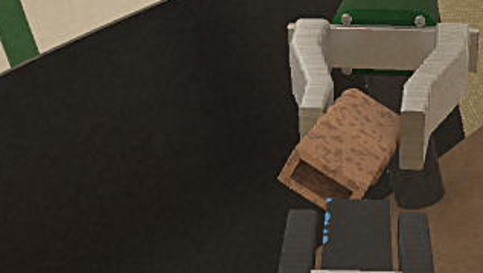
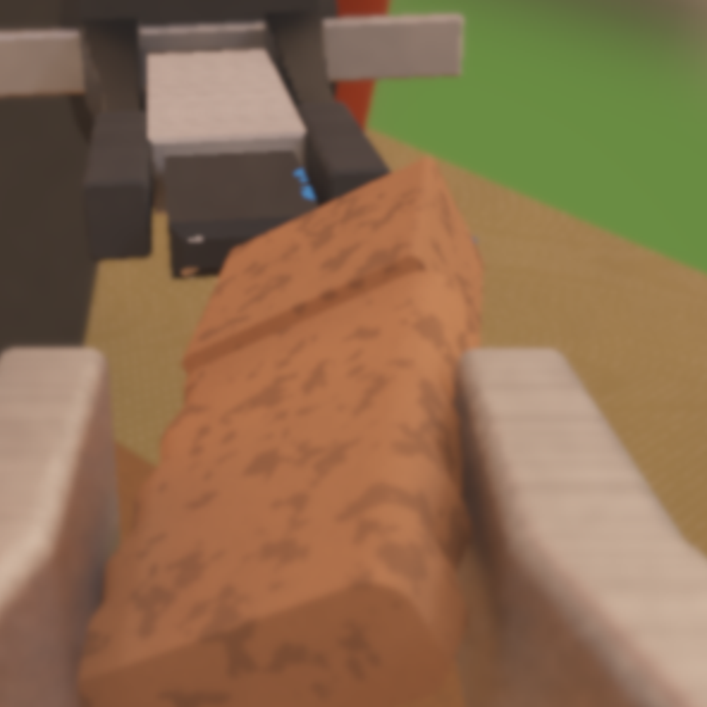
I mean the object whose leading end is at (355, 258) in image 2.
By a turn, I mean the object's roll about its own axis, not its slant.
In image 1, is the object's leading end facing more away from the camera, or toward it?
toward

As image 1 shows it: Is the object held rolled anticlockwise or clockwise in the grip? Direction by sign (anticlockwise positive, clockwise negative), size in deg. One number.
-29

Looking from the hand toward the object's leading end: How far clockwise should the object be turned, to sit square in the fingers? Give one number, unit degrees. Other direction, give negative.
29
